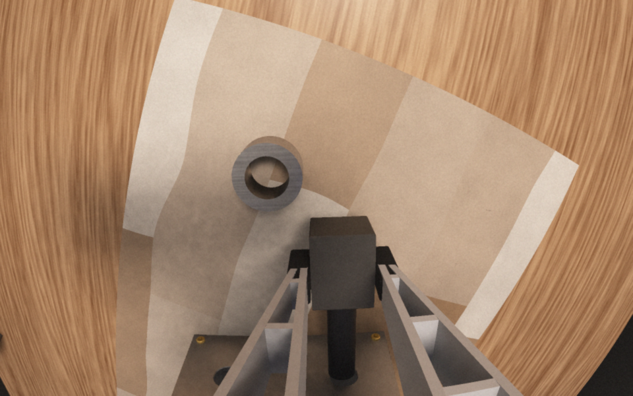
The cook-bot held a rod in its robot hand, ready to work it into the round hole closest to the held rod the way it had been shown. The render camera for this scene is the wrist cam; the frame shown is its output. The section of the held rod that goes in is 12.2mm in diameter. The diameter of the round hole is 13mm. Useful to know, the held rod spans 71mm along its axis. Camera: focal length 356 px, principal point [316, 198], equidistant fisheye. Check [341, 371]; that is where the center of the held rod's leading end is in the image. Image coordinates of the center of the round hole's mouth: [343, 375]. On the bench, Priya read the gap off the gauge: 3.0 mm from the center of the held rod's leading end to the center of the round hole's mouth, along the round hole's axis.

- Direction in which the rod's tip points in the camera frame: [0.03, 0.97, 0.23]
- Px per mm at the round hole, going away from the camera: 1.6
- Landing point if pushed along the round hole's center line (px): [341, 375]

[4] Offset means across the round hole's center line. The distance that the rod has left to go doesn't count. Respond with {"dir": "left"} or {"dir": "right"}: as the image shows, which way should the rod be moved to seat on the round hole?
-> {"dir": "right"}

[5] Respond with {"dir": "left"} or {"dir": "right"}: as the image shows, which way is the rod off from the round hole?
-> {"dir": "left"}
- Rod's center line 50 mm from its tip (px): [341, 275]
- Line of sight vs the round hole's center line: 41°

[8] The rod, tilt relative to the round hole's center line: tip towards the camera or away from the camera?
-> Towards

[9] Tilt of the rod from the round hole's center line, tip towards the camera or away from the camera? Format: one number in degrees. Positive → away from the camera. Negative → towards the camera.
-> -7
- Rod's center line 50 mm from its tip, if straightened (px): [342, 283]
